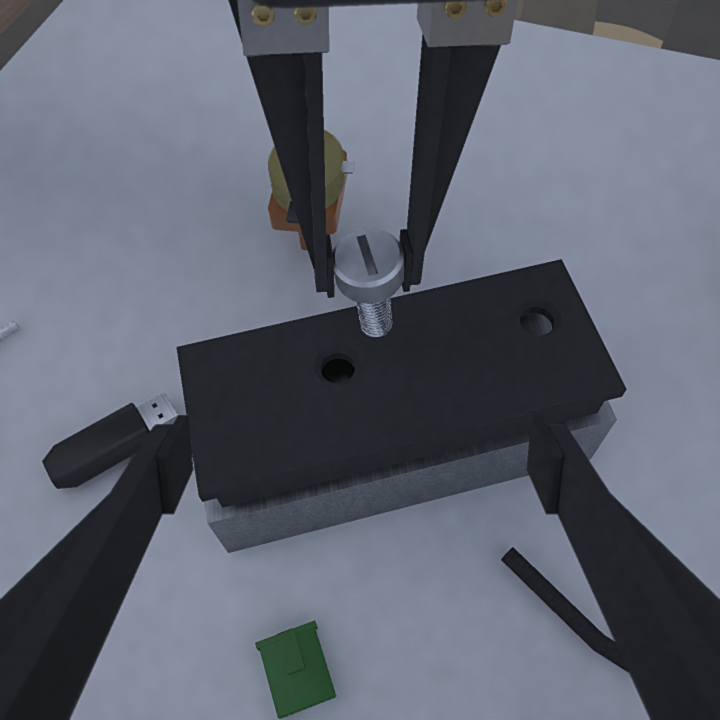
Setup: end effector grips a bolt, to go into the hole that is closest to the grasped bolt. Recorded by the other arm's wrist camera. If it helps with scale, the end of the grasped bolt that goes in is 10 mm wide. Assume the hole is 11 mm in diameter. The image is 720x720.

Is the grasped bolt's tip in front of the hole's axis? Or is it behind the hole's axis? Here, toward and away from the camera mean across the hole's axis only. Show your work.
Bottom at (376, 324), hole at (337, 365)
Gap along the axis ≈ 11.5 mm
Pushed straight in, it lands at (376, 343)
Its miss has a component of 19.1 px away from the viewer
Scale that way ≈ 2.72 px/mm
Offset = 19.1 / 2.72 = 7.0 mm
So: behind

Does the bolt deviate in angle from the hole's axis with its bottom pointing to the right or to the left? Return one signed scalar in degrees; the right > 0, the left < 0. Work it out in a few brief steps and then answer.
Bottom at (376, 324)
30 mm back along its center line: (369, 269)
If it were straight, that would be at (375, 264)
The difference has a component of 7.1 px to the left
At about 3.7 px/mm, that's 7.1 / 3.7 = 1.9 mm
Its top leans asin(1.9 / 30) = 4° that way, so its bottom points to the right
So: 4

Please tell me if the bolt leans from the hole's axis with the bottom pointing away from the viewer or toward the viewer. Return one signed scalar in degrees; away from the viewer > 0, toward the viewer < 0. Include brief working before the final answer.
If it were straight, the bolt would be seen about 33° from end-on
It's seen about 30° from end-on
Its top leans 33 - 30 = 3° toward the viewer, so its bottom points away from the viewer
So: 3

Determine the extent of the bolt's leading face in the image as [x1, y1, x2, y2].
[361, 310, 392, 337]

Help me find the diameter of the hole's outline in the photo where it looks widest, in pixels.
35 px

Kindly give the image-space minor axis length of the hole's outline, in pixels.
30 px

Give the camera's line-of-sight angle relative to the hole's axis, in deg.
30°

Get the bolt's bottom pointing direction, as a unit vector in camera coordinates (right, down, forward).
[0.09, 0.45, 0.89]

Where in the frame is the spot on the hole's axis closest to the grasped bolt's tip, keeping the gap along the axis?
(335, 346)
